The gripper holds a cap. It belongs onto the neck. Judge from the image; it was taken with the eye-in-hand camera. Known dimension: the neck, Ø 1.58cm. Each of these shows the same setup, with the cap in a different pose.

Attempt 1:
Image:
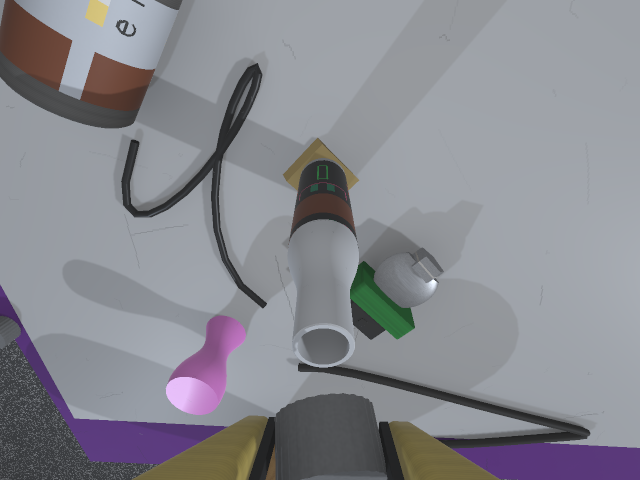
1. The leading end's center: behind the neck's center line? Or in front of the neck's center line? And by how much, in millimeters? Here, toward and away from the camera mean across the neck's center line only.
Behind, 4.7 mm
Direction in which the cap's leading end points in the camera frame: [-0.11, -0.69, 0.72]

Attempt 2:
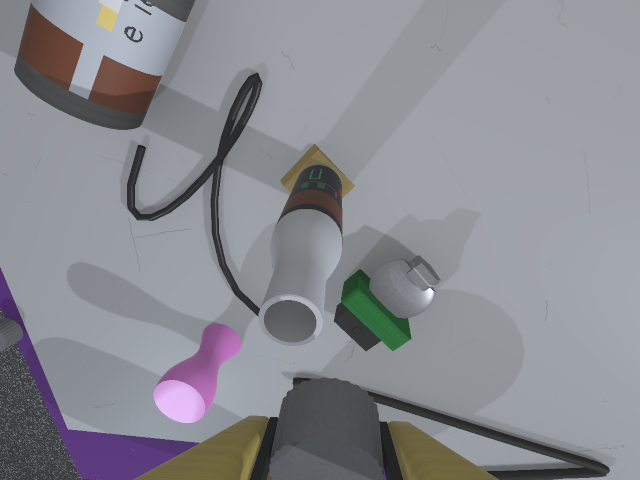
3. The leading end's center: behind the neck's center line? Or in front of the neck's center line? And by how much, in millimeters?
Behind, 12.4 mm
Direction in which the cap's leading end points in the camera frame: [0.08, -0.43, 0.90]

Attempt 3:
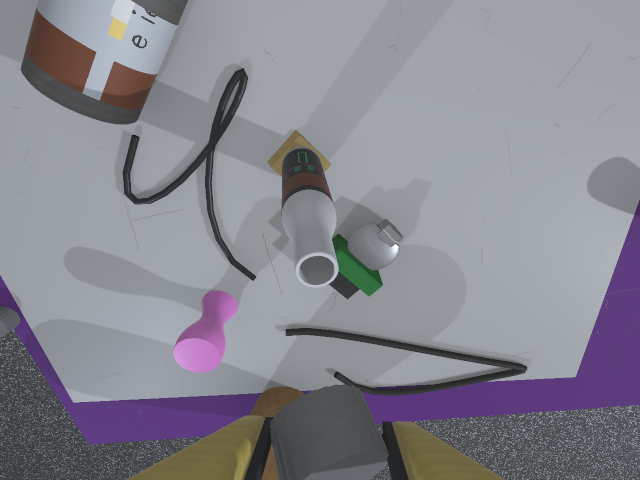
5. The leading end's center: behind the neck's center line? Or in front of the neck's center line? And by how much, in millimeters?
In front, 1.0 mm
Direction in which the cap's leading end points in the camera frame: [-0.32, -0.59, 0.74]

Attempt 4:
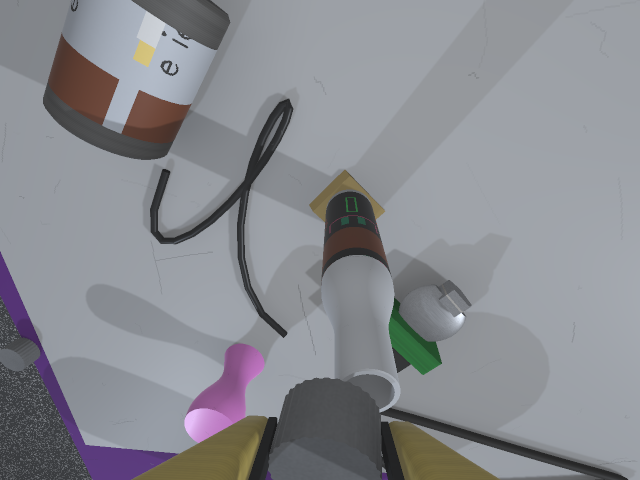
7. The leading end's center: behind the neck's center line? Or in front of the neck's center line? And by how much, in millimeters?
In front, 2.1 mm
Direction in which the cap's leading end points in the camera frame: [0.14, -0.43, 0.89]

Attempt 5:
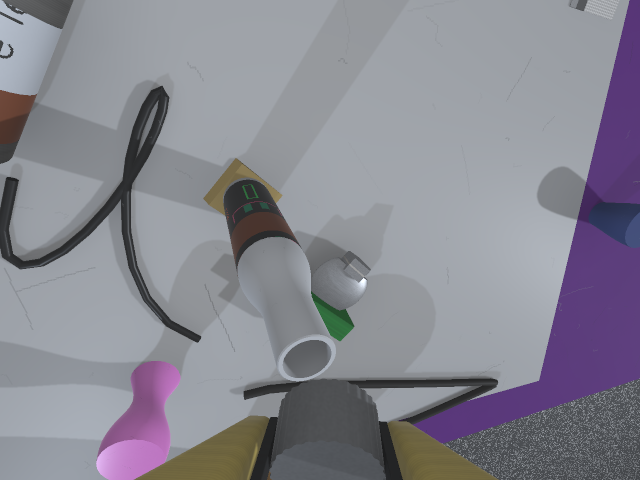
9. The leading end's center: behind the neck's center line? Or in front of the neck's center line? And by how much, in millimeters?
Behind, 1.7 mm
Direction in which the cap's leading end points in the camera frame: [0.04, -0.45, 0.89]

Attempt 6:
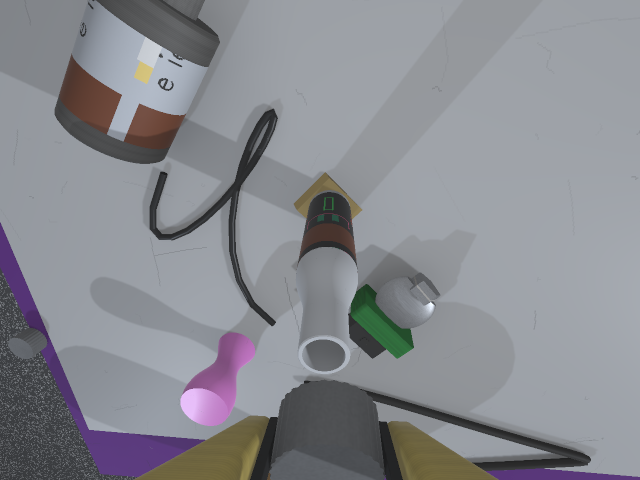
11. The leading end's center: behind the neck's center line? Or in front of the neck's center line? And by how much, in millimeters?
In front, 8.1 mm
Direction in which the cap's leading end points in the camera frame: [0.04, -0.48, 0.88]

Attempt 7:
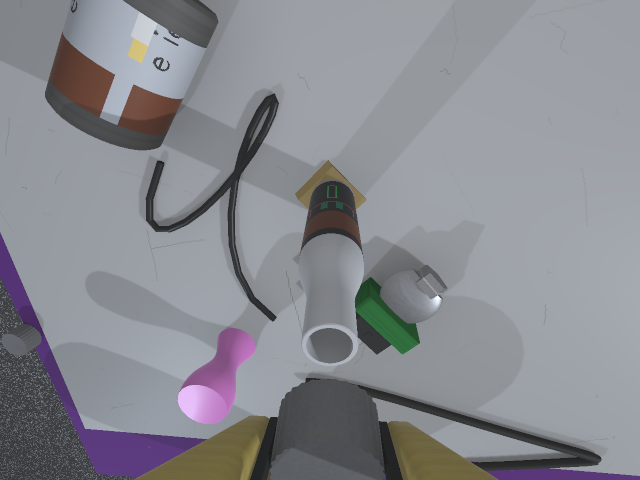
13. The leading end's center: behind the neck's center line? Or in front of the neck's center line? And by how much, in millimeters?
0.0 mm
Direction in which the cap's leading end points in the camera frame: [0.04, -0.45, 0.89]

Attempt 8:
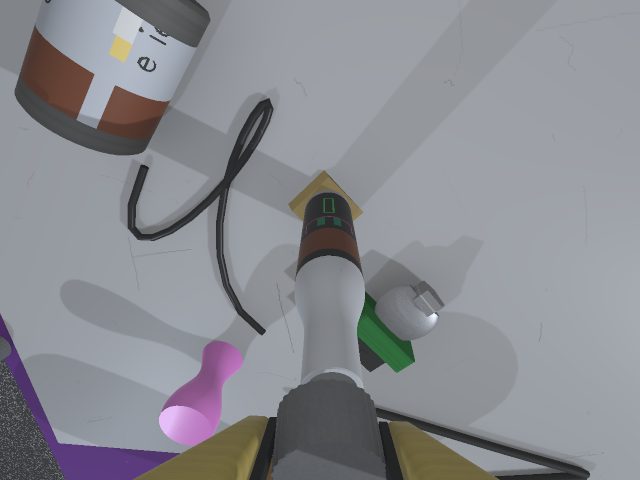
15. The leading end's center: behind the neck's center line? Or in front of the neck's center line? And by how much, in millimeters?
In front, 3.4 mm
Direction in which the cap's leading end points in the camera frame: [-0.03, -0.46, 0.89]
